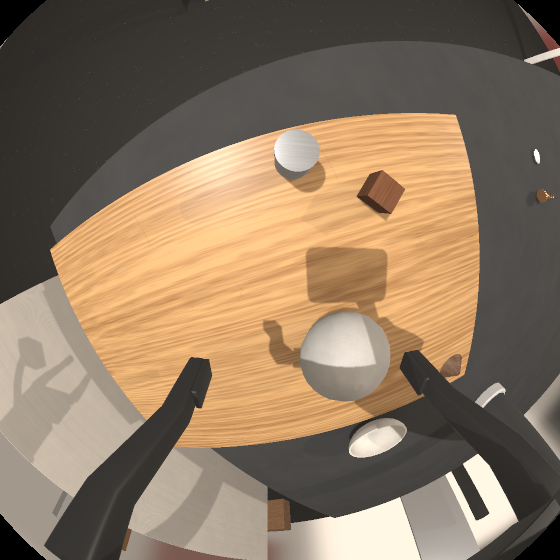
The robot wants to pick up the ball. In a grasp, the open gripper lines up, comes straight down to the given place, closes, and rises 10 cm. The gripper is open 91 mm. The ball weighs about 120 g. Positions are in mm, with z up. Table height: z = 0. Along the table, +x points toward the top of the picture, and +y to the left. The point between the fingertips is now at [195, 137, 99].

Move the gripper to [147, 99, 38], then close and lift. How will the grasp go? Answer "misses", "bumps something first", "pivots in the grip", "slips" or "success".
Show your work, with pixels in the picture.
Open fingertips: [286, 365] and [392, 357]
Their height above the table: 38 mm
Way in: clear.
The fingers overlap it by 34 mm from their tips.
Width at the pads: 71 mm
Once gripped, the pads press on it about 10° from head-on.
Weight: about 120 g
Center of mass: [345, 356], 5 mm horizontally from the middle of where it's gripped
The pads can hold that.
Answer: success
